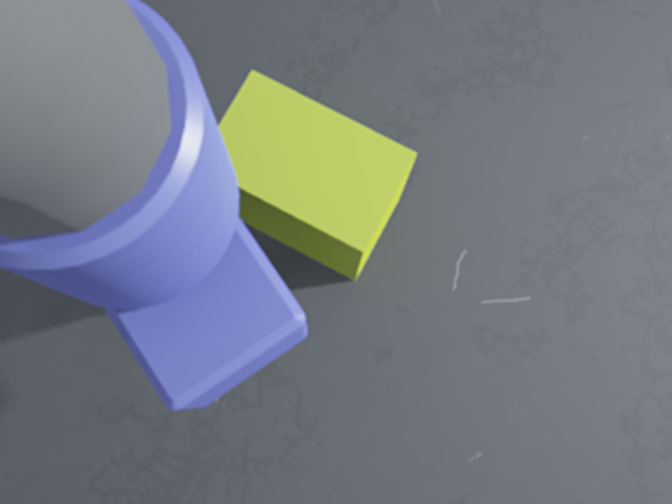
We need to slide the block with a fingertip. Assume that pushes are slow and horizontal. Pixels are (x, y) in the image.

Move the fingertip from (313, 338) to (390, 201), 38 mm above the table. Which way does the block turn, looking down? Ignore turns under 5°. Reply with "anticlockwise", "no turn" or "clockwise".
anticlockwise
